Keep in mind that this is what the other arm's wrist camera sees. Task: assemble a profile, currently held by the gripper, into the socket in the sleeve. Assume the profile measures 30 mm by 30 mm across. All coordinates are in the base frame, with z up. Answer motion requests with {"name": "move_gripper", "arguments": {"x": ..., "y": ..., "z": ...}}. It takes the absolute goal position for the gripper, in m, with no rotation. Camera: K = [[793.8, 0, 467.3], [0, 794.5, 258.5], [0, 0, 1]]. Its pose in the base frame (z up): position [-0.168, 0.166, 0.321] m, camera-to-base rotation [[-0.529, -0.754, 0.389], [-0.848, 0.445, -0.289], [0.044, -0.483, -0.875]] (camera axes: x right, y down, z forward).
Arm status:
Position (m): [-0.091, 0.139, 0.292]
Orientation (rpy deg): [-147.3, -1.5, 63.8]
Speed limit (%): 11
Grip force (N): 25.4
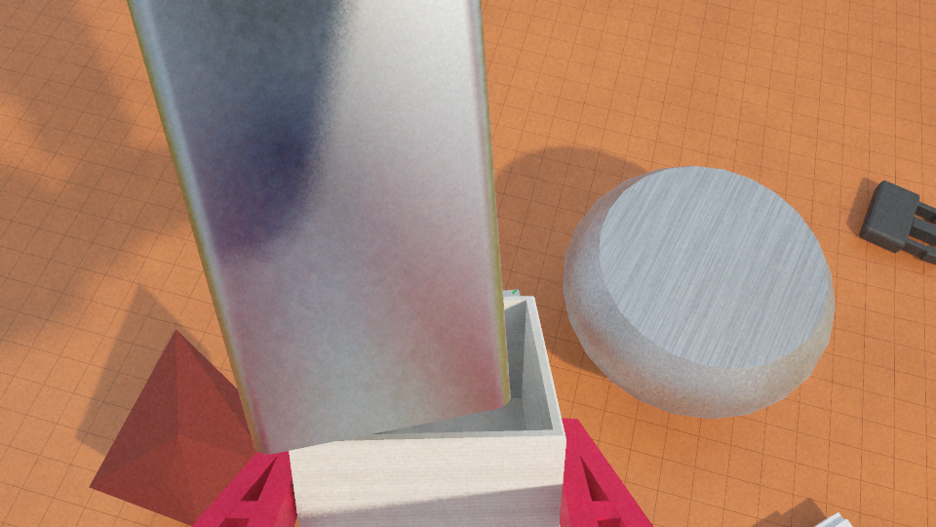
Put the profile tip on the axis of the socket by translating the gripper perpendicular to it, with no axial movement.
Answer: {"name": "move_gripper", "arguments": {"x": -0.088, "y": 0.129, "z": 0.287}}
